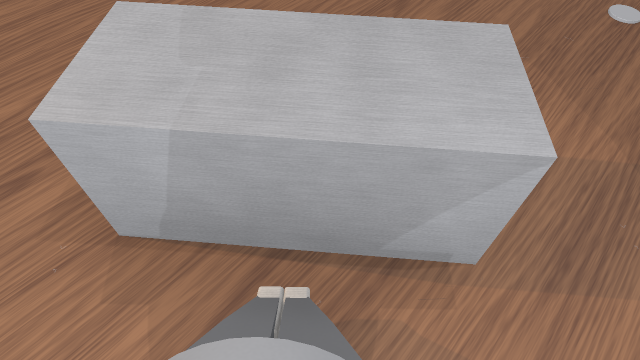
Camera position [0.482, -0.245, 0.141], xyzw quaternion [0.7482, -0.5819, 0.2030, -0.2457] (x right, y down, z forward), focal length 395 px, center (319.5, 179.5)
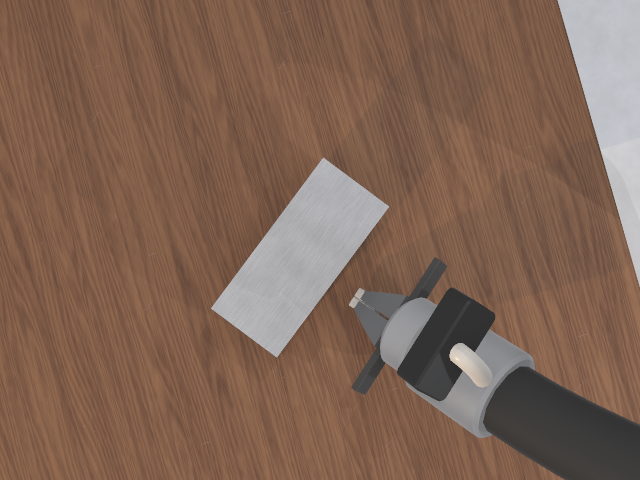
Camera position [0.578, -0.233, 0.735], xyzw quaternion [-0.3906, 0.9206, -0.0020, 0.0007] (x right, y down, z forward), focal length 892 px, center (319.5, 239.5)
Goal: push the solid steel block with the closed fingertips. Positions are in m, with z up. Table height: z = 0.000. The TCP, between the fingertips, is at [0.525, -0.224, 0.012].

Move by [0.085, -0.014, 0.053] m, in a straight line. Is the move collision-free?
No

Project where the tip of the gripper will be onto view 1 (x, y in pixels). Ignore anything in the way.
[385, 23]

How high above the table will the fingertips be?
0.065 m
